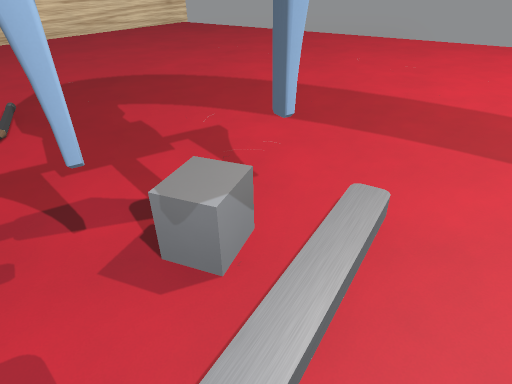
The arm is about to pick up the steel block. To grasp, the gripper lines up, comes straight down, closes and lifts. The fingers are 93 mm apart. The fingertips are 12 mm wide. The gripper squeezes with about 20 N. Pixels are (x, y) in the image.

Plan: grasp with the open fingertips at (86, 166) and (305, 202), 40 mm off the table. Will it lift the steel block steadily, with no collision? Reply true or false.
false
